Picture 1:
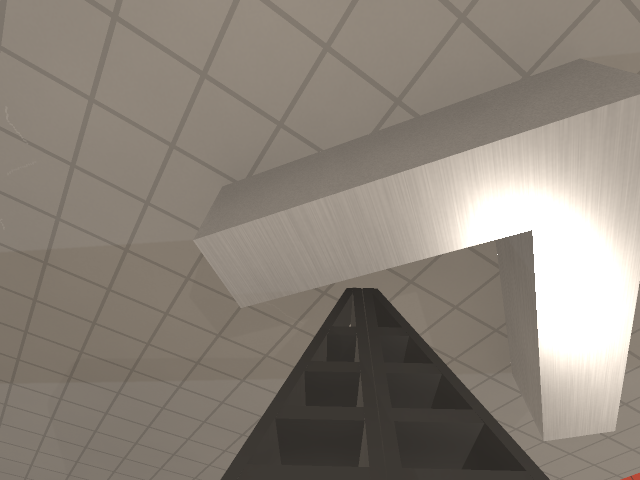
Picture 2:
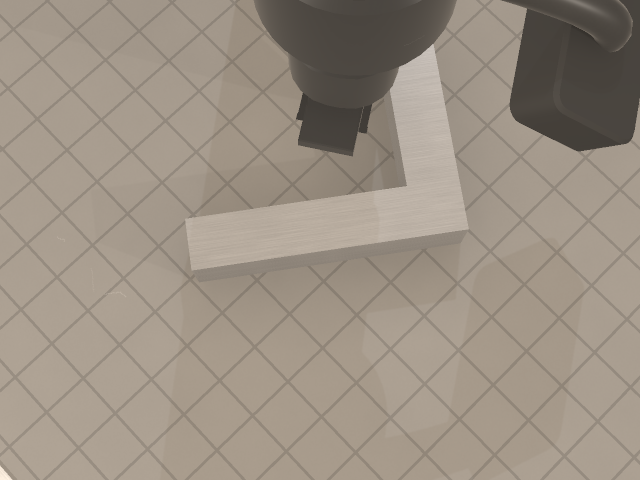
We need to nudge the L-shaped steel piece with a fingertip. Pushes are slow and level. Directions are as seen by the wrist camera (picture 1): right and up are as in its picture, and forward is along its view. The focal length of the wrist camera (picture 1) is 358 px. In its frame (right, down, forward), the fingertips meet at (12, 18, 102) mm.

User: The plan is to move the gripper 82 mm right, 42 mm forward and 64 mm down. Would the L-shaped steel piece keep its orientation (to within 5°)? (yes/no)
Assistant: yes
